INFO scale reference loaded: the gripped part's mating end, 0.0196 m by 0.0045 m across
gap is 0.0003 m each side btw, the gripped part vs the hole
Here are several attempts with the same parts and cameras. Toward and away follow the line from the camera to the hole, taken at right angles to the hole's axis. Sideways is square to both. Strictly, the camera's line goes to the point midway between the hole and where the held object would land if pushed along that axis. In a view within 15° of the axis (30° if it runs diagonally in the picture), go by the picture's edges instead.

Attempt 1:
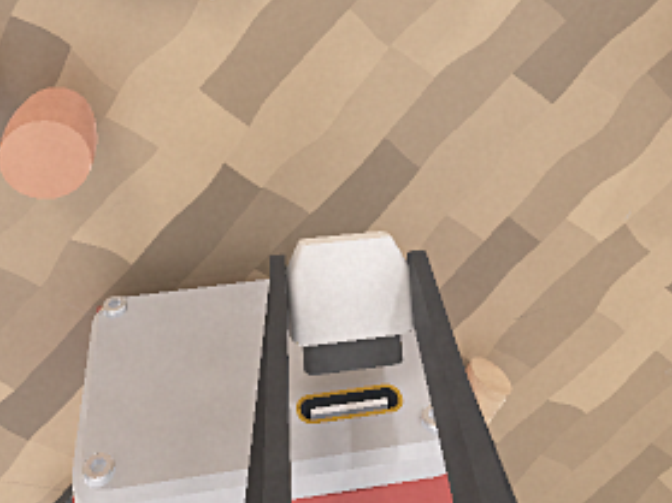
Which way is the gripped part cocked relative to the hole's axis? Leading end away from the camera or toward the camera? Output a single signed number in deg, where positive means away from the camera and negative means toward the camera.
-27
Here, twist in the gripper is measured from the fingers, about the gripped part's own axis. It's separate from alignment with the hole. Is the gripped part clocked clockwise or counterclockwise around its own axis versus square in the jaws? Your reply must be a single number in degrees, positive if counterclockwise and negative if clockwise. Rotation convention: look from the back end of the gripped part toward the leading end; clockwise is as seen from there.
11
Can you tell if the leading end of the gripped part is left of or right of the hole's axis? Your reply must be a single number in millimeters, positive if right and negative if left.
0.9
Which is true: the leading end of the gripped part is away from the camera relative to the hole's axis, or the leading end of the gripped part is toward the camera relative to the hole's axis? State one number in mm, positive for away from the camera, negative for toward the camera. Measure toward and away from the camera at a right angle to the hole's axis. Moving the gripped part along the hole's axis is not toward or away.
-2.0
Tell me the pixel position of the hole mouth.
(349, 403)
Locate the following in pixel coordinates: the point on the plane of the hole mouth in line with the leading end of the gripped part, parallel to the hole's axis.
(353, 412)

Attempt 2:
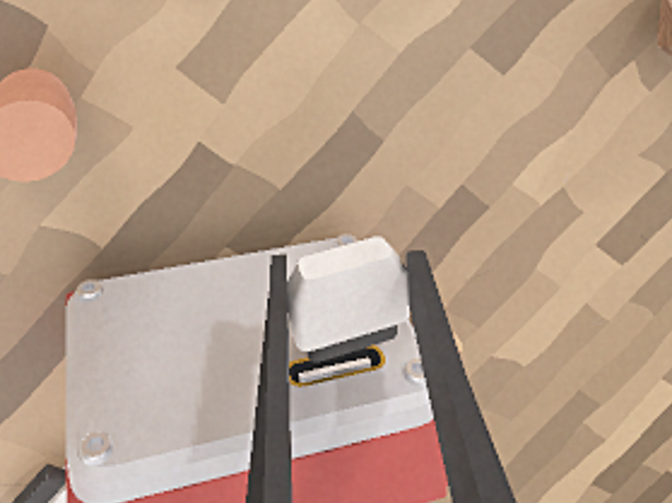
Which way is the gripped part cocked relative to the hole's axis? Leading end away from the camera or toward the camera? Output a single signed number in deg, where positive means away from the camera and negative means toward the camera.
7
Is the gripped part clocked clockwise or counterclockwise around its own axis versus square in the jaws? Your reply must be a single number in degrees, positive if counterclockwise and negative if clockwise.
14
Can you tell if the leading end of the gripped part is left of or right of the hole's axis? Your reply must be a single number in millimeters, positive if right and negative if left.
3.3
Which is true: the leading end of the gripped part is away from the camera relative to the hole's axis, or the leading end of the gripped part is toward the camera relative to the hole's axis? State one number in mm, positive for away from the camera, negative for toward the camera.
1.3
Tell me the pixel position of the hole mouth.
(335, 365)
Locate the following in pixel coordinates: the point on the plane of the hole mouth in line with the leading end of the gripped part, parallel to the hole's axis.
(351, 361)

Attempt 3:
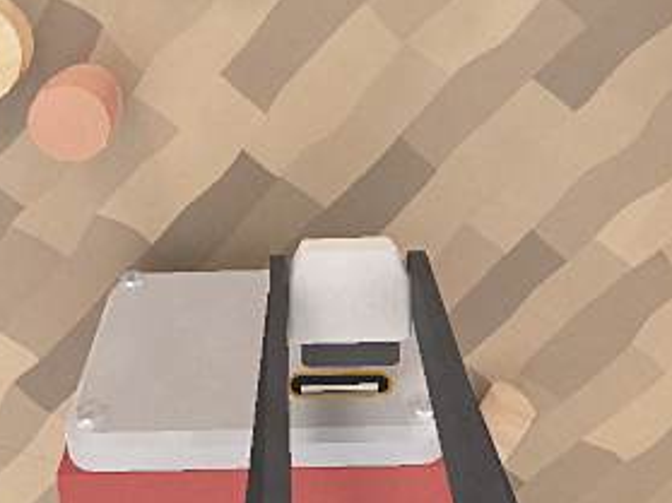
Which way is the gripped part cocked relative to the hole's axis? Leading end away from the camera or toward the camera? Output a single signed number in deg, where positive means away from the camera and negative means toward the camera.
-9
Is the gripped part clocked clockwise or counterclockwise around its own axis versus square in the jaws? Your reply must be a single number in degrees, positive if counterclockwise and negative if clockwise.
0
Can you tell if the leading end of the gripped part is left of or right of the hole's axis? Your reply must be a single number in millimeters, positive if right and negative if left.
2.2
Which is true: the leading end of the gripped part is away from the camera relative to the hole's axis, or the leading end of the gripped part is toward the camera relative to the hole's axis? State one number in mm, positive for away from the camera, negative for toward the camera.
-1.1
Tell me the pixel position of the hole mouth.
(339, 384)
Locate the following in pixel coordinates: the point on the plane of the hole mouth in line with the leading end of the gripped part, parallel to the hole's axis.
(350, 389)

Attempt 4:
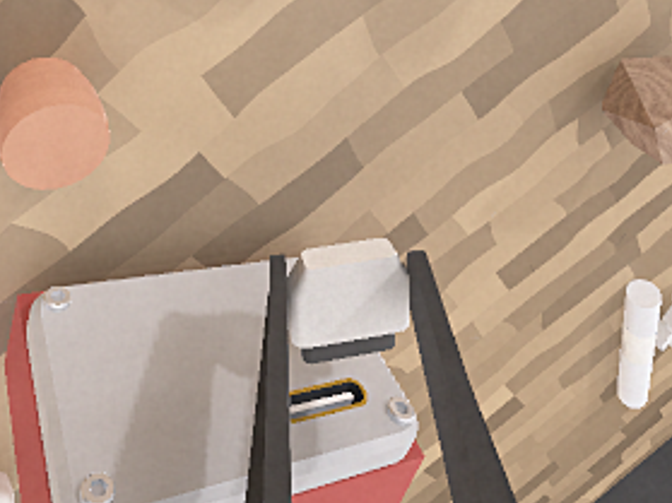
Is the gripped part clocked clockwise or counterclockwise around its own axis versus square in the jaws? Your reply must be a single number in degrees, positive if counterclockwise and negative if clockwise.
11
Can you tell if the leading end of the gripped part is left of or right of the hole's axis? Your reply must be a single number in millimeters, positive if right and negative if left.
0.7
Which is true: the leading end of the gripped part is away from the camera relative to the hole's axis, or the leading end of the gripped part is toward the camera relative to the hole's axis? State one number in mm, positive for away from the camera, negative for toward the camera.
2.6
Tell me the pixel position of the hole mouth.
(322, 399)
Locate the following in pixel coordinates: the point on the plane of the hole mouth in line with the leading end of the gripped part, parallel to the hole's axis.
(329, 392)

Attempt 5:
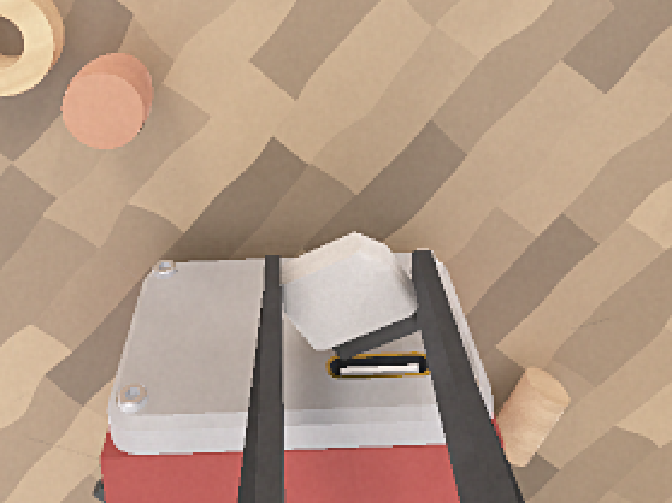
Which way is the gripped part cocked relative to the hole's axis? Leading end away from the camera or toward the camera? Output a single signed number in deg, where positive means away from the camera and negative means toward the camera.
11
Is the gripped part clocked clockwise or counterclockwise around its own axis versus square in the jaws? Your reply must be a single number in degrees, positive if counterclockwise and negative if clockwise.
-4
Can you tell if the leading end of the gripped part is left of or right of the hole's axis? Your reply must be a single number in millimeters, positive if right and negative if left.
0.3
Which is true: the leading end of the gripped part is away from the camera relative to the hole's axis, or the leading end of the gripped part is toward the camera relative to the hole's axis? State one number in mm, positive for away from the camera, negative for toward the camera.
2.3
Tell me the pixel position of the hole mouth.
(379, 365)
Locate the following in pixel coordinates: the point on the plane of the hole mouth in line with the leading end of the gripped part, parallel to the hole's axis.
(380, 357)
